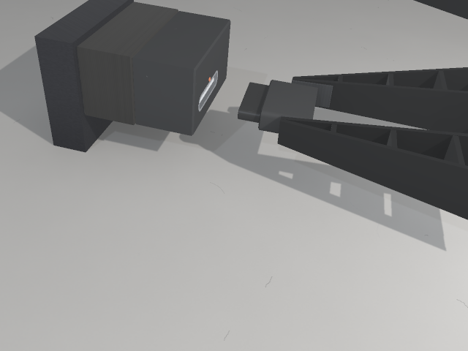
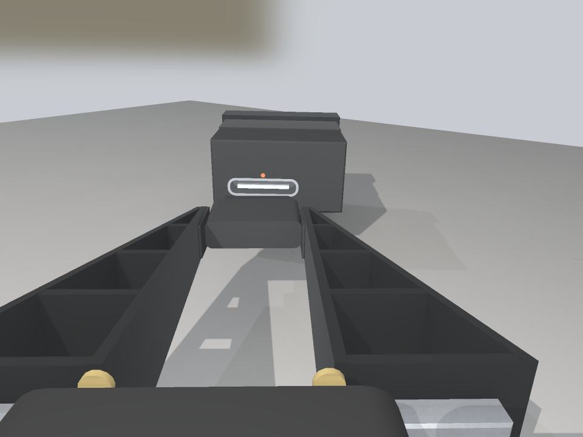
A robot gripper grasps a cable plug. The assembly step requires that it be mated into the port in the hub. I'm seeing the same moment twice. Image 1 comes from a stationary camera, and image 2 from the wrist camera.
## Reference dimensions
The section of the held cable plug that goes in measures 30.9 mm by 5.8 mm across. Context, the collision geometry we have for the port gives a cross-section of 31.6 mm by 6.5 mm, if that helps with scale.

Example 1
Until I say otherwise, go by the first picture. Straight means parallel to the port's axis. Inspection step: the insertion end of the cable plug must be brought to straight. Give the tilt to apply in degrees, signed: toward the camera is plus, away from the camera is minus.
-2°

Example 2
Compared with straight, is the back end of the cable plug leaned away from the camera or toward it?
Away from the camera

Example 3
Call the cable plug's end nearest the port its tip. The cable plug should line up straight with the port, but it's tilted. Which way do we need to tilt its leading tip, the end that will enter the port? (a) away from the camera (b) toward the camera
a

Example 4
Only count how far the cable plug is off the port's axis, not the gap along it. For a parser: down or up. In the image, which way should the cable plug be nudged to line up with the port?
up

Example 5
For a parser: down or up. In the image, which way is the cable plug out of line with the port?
down

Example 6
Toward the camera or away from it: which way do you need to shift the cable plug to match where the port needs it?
Away

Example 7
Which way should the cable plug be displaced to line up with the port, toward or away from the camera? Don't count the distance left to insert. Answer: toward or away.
away

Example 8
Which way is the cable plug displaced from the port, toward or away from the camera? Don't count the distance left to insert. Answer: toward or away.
toward
